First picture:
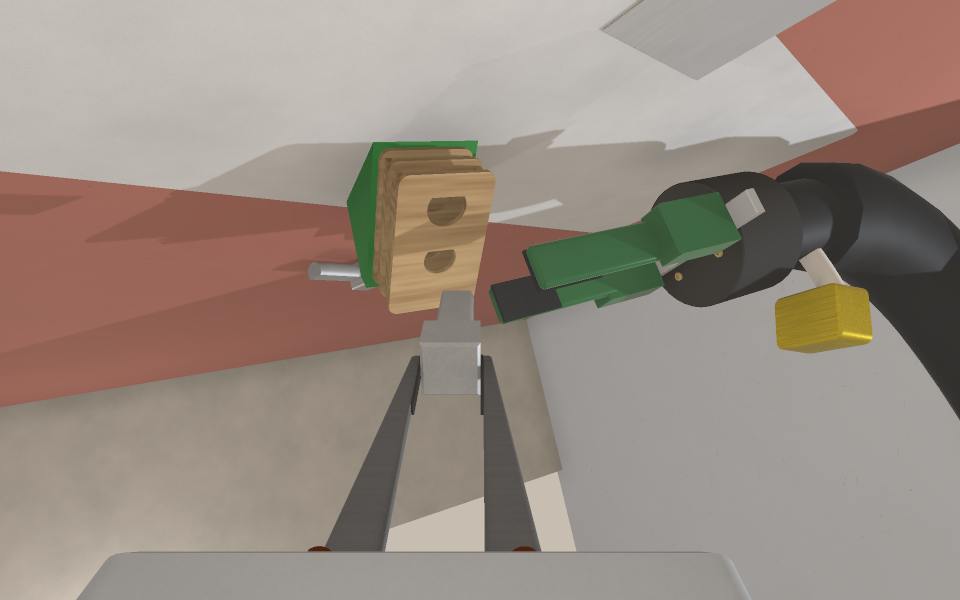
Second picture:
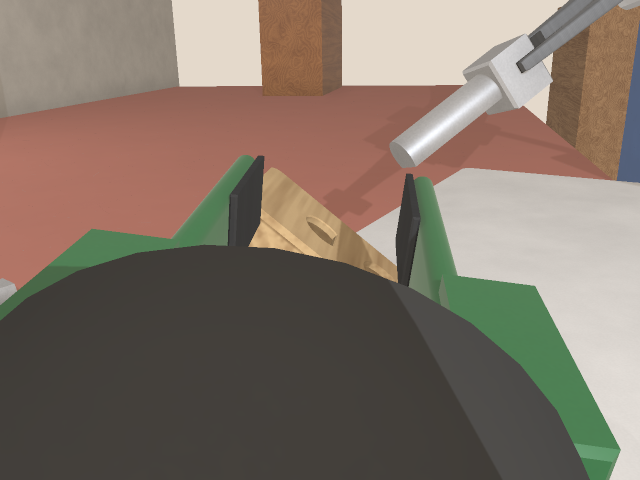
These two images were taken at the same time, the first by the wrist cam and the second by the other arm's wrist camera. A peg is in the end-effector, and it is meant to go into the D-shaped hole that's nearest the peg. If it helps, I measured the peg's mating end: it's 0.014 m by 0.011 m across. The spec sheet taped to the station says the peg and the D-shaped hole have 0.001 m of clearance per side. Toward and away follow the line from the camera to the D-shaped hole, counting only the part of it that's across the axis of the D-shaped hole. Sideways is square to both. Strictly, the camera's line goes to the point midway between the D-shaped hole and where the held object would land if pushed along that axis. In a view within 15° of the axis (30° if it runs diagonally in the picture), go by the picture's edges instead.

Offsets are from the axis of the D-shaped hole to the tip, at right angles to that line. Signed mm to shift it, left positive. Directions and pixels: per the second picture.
3.8 mm

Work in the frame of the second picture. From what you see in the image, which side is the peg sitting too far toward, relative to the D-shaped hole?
The right

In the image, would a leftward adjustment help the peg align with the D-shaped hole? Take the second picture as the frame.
Yes

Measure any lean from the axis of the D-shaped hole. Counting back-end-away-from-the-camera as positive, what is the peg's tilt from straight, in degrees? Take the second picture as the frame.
29 degrees

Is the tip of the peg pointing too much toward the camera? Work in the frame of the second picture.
Yes

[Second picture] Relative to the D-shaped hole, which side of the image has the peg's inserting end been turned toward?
Left

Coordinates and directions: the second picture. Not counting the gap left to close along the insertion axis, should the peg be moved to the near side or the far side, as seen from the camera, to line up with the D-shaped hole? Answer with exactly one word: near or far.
near
